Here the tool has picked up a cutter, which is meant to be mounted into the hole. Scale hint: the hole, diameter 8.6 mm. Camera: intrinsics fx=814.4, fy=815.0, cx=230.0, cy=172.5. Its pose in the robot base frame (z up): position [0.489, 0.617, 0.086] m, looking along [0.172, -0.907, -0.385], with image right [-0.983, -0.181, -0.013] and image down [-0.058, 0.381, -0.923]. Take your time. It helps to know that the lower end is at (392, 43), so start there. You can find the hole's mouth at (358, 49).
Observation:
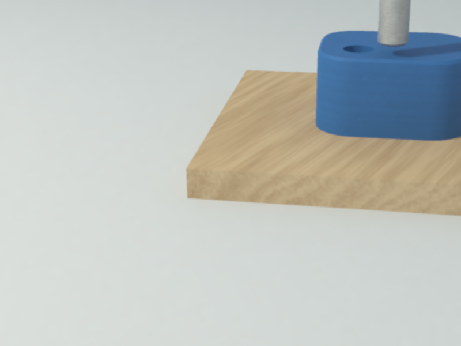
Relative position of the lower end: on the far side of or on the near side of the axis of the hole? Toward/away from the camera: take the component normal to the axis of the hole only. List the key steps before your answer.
Lower end at (392, 43), hole at (358, 49)
Gap along the axis ≈ 3.0 mm
Pushed straight in, it lands at (392, 55)
Its miss has a component of 5.0 px to the near side
Scale that way ≈ 0.9 px/mm
Offset = 5.0 / 0.9 = 5.6 mm
Answer: near side
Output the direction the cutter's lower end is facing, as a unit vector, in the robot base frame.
[-0.01, -0.01, -1.00]
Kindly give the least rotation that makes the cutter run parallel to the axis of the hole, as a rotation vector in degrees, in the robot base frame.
[1, -1, 0]
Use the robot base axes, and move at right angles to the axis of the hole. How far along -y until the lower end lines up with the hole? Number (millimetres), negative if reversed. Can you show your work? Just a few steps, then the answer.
Move right ≈ -9.1 mm, along [-1.00, -0.01, 0.00]
Move to the far side ≈ 5.5 mm, along [0.01, -1.00, 0.00]
y: -9.1 × -0.01 + 5.5 × -1.0 = -5.4 mm
Answer: 5.4
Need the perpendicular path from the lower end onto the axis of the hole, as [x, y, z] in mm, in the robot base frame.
[9.1, -5.5, 0.0]
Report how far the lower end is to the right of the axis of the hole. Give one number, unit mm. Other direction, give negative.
9.1
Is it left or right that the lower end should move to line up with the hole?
left
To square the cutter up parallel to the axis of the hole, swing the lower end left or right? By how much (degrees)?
1° left
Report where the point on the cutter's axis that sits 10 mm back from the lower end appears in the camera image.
(394, 6)
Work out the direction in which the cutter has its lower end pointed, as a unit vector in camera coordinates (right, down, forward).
[0.03, 0.92, 0.39]
